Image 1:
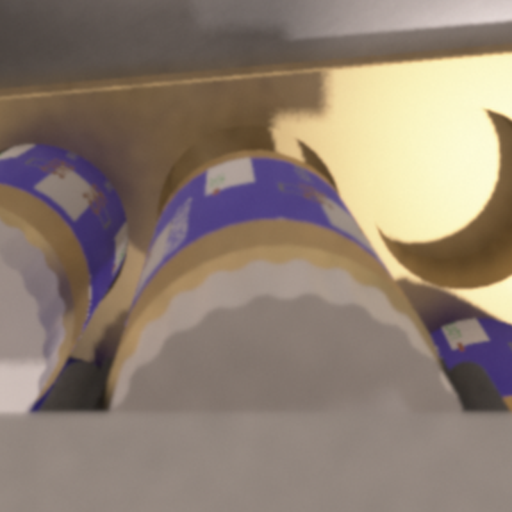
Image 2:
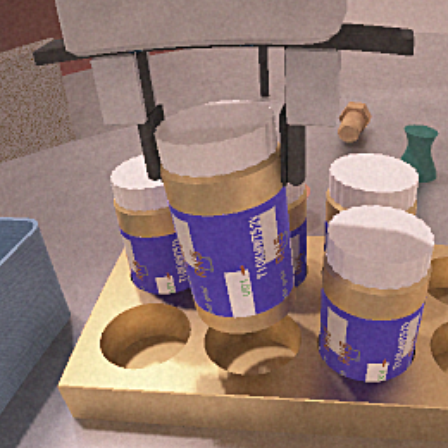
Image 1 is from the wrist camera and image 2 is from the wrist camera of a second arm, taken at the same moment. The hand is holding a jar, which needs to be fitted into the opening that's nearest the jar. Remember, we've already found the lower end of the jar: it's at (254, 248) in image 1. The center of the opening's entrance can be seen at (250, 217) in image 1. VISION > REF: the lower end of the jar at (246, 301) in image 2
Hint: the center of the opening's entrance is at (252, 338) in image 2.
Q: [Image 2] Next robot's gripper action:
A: Tilt the jar's back end 4 degrees to the right, pivoting on its leading end. Shift the jar 1.4 mm to the right and 1.1 mm nearer to the camera. Then slide it straight in.

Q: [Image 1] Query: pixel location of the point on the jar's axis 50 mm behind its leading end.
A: (267, 344)

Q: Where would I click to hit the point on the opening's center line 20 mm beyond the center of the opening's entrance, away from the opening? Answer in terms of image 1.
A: (247, 242)

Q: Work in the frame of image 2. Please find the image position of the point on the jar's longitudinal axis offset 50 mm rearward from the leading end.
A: (228, 205)

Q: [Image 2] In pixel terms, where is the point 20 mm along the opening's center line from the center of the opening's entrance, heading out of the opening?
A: (250, 306)

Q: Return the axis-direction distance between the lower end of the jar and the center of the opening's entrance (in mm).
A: 22.1 mm

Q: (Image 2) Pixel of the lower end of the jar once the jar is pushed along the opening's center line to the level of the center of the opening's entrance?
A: (249, 336)

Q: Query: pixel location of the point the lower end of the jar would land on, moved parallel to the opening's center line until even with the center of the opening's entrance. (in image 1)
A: (256, 220)
